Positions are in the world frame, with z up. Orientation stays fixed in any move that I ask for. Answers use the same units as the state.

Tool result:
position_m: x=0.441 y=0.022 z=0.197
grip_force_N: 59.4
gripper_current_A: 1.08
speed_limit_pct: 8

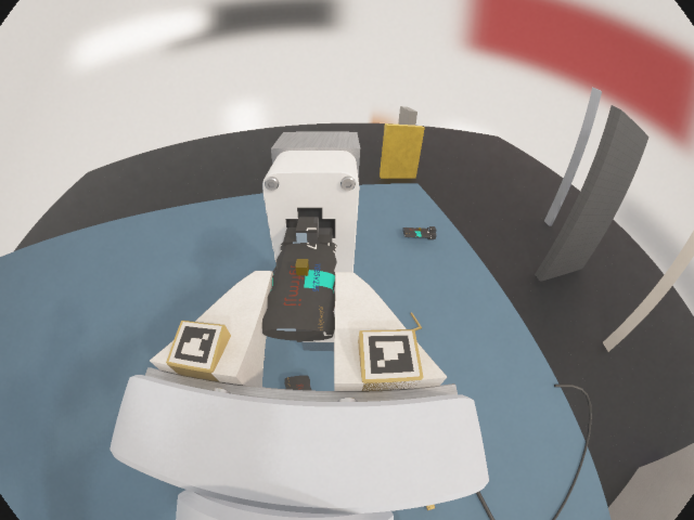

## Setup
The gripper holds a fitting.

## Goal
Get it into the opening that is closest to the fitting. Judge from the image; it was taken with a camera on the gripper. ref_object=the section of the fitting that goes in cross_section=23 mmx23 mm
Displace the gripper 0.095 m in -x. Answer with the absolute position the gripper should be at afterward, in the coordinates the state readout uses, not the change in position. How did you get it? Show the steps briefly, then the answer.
Now at x=0.441 y=0.022 z=0.197
Move by x=-0.095 y=0.000 z=0.000
x: 0.441 - 0.095 = 0.346
y: 0.022 + 0.000 = 0.022
z: 0.197 + 0.000 = 0.197
Answer: x=0.346 y=0.022 z=0.197
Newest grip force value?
59.4 N
